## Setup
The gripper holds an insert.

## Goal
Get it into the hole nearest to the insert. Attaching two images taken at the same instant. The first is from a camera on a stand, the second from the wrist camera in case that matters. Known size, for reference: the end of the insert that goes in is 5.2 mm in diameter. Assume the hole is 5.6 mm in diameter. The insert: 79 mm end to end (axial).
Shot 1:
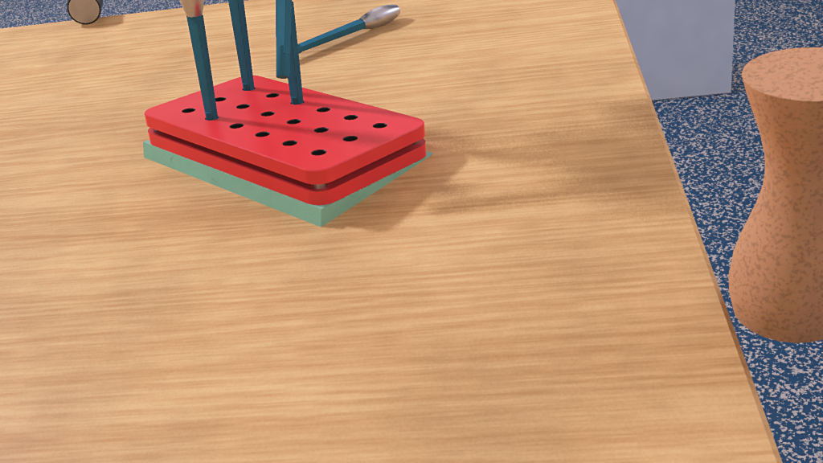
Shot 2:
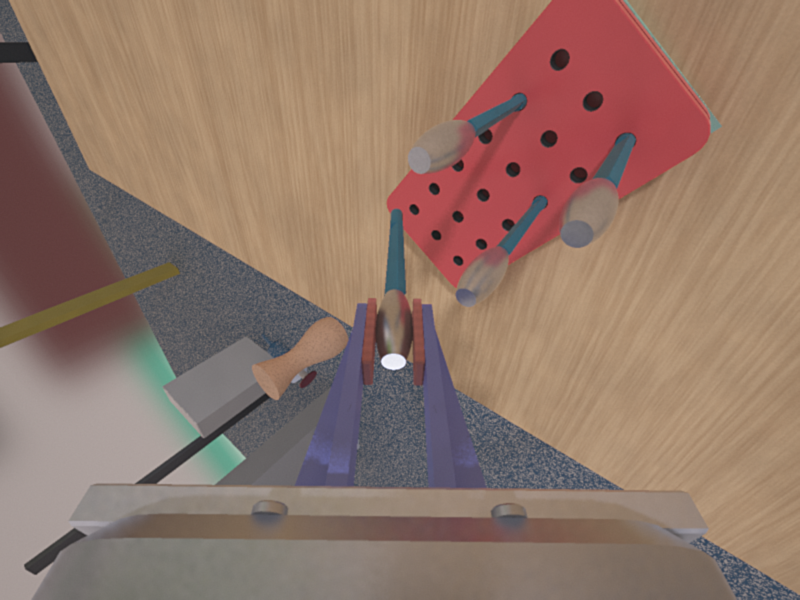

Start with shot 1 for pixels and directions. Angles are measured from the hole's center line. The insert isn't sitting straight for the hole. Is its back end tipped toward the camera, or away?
Away
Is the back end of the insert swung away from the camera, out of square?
Yes
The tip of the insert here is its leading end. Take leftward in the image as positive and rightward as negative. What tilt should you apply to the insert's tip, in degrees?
-8°
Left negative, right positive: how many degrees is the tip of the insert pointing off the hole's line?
-8°
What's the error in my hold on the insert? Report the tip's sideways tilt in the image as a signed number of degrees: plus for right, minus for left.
-8°
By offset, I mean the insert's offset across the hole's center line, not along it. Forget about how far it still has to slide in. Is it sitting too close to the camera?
Yes
